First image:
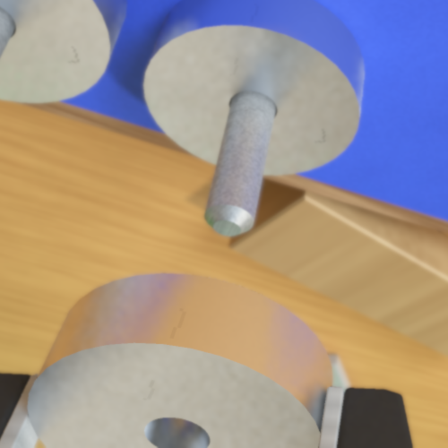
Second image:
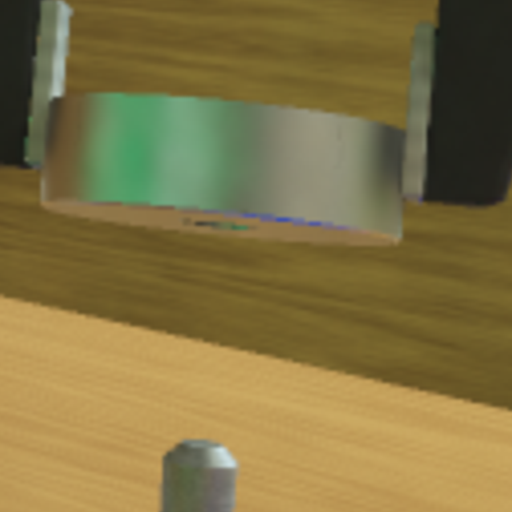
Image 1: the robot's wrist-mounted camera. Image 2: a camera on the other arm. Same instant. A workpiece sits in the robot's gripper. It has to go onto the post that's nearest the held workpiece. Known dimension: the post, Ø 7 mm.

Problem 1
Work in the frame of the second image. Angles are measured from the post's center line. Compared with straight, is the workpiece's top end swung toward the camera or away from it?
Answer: The top end is swung away from the camera.
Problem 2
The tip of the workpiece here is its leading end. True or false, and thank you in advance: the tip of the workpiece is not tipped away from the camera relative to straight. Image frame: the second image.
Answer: True
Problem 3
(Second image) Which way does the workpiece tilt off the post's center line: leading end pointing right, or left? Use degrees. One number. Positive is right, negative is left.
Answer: -1.4
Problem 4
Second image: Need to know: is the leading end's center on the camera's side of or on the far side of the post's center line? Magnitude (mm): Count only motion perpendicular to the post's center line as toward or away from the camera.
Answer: 0 mm
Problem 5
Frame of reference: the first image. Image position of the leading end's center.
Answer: (199, 365)
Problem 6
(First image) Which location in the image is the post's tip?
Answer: (227, 228)
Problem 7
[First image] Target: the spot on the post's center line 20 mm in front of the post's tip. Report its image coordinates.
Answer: (198, 358)
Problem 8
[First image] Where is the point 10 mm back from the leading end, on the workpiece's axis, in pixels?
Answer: (177, 435)
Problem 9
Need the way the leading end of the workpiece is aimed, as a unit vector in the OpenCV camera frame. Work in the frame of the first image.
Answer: [0.04, -0.65, 0.76]
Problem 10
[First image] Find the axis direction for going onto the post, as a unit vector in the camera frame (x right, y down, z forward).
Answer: [0.03, -0.78, 0.62]
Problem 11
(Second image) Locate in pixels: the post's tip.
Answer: (201, 443)
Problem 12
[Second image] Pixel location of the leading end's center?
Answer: (218, 225)
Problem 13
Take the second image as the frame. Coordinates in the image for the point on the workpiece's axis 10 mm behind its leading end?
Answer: (227, 119)
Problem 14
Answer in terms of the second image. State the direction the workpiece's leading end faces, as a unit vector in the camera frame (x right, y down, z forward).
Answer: [-0.11, 0.98, -0.14]
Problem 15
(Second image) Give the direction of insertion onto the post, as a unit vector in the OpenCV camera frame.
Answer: [-0.06, 1.00, 0.05]
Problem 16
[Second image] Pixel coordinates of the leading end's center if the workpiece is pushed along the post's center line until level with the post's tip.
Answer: (203, 443)
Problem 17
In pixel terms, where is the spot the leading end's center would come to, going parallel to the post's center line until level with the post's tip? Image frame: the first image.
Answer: (228, 228)
